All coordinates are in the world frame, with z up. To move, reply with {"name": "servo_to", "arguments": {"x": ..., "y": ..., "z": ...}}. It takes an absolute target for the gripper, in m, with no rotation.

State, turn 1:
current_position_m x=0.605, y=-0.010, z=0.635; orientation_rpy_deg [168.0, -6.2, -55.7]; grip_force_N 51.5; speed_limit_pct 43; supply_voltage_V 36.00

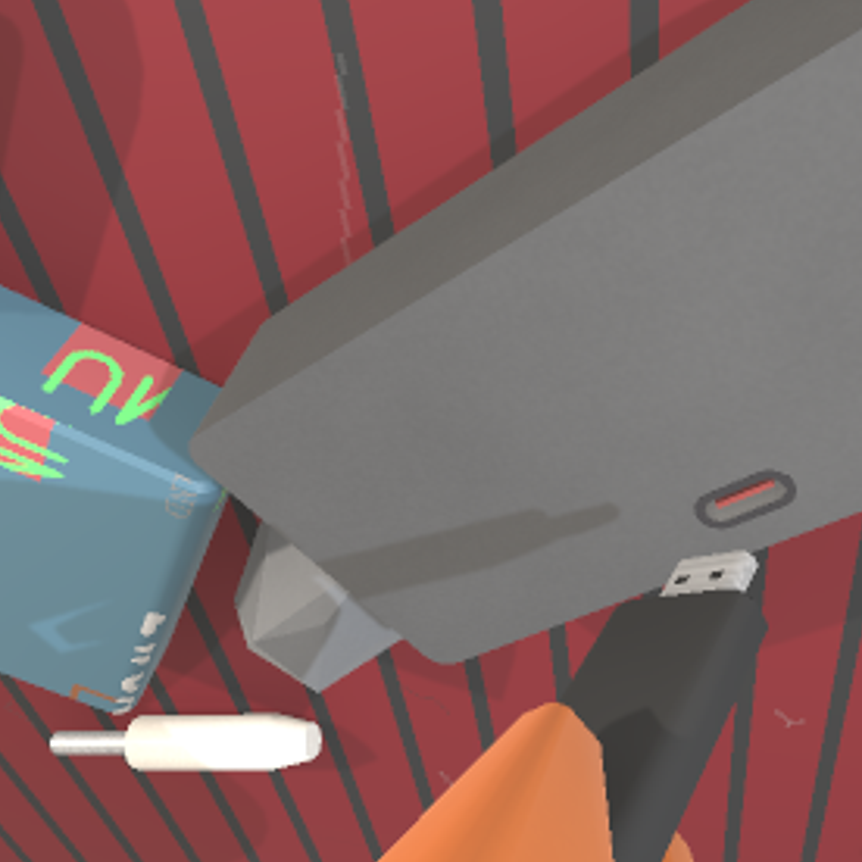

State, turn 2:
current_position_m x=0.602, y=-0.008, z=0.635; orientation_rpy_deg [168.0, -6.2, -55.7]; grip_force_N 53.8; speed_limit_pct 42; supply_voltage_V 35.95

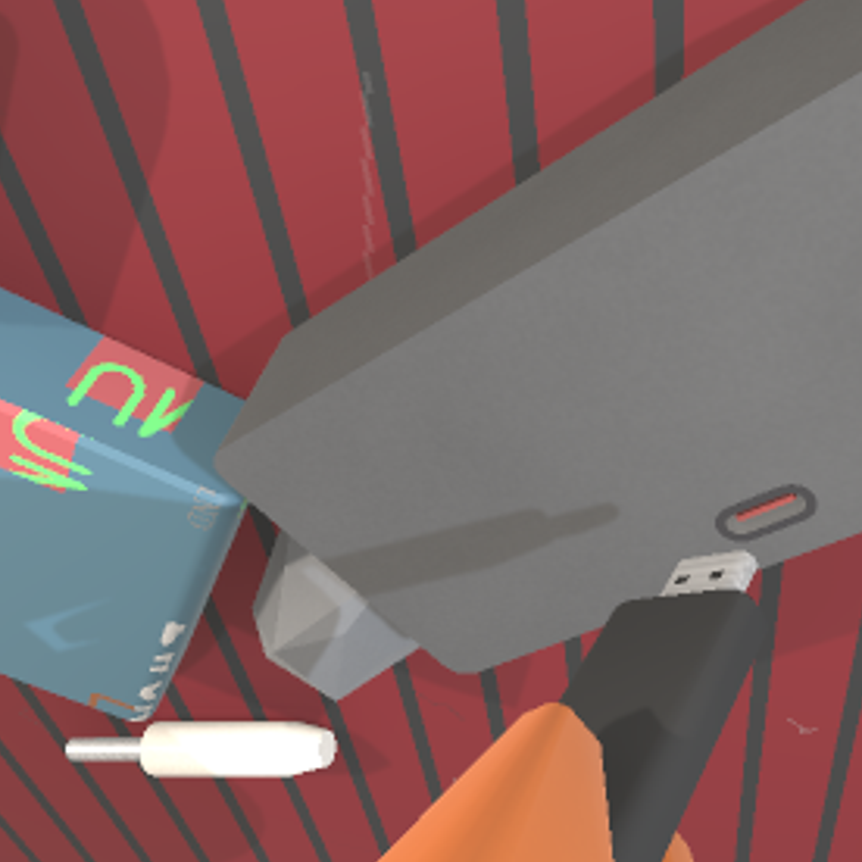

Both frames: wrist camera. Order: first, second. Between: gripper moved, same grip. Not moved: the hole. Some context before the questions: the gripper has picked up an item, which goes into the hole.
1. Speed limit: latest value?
42%
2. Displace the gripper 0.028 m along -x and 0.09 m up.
{"name": "servo_to", "arguments": {"x": 0.574, "y": -0.008, "z": 0.725}}
